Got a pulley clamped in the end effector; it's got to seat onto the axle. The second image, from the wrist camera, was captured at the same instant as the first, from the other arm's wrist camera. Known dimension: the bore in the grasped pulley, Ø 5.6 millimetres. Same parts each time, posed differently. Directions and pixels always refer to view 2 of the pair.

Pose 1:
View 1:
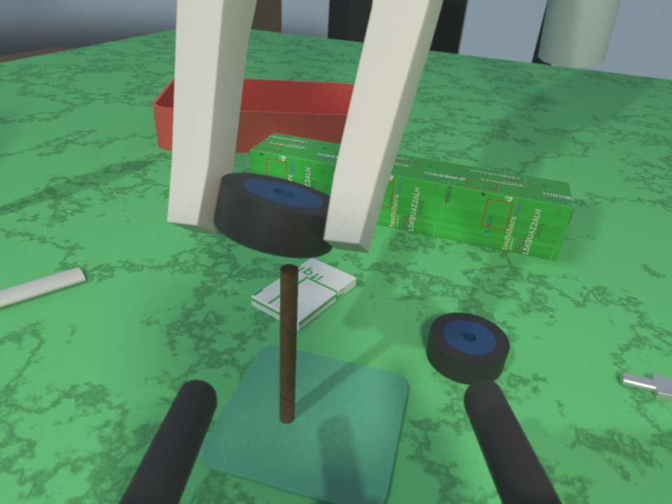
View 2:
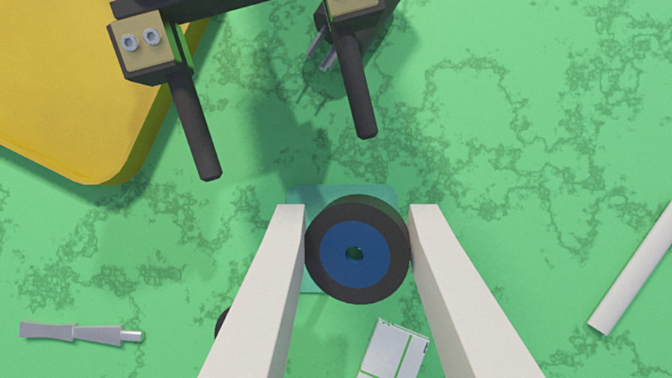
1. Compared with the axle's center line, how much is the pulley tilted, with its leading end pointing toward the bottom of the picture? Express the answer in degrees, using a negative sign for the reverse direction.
-14
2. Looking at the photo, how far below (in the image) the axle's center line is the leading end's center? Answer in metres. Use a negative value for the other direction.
-0.0031
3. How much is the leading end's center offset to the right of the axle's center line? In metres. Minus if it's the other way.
0.0034
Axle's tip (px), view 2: (351, 245)

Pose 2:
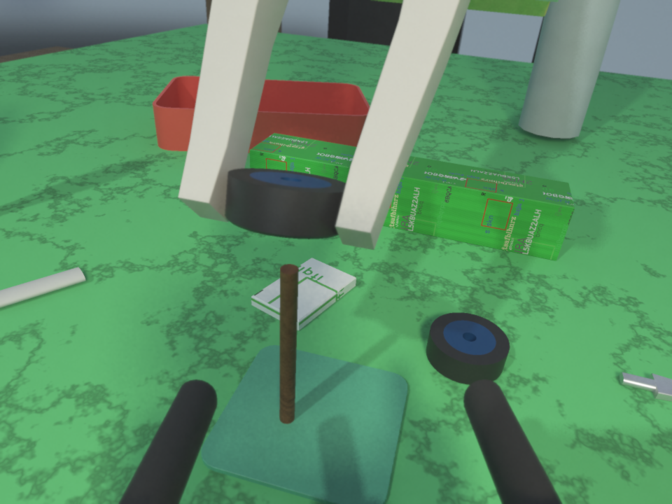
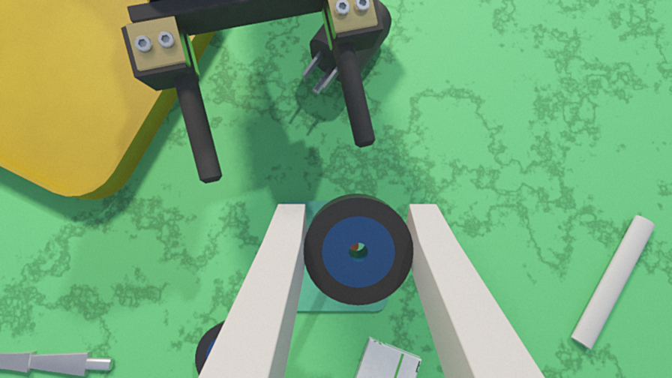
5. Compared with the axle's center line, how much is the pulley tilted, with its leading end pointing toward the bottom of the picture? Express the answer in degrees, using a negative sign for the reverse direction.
-15
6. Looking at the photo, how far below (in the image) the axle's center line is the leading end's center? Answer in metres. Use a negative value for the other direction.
-0.0008
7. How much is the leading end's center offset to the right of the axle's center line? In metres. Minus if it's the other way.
0.0008
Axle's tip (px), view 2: (351, 245)

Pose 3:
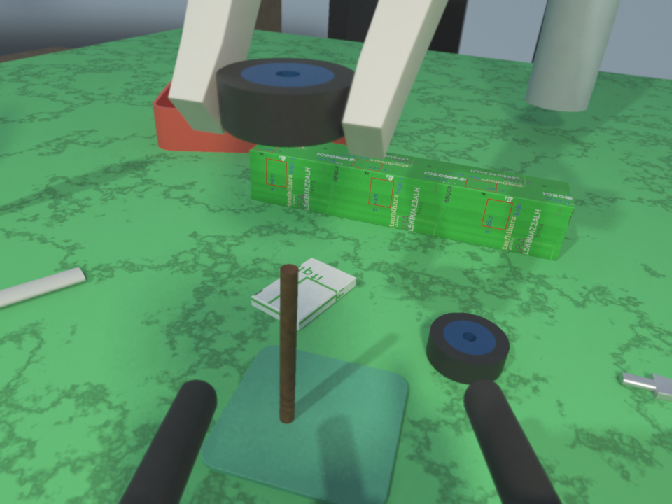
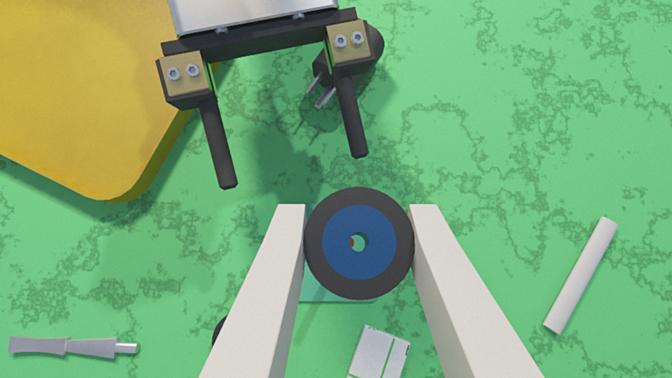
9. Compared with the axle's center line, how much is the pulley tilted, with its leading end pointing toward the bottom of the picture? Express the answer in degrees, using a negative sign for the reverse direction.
3
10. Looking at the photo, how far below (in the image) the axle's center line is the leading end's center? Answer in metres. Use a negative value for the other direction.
0.0010
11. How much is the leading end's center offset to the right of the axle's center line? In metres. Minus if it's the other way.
0.0010
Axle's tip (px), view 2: (348, 242)

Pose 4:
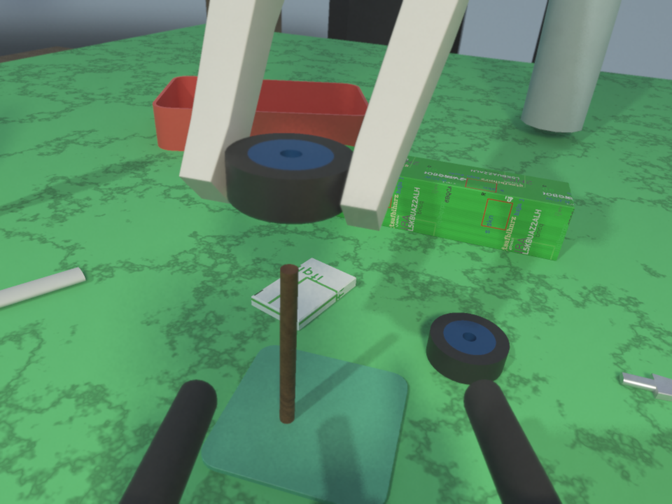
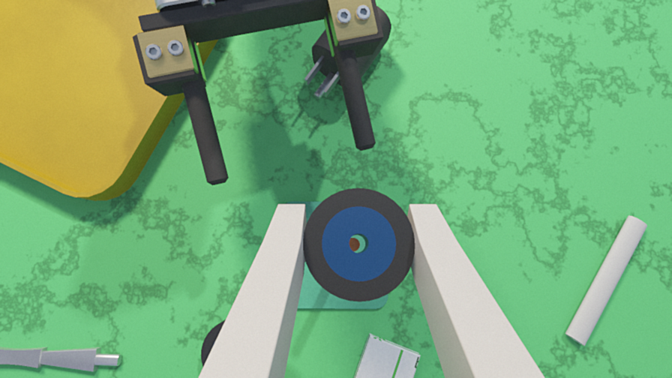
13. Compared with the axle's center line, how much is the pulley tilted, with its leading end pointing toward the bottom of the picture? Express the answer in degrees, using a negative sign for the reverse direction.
0
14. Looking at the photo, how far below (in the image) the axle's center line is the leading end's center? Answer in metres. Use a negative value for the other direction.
0.0000
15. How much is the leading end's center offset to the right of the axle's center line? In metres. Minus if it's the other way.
0.0000
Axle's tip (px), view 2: (353, 244)
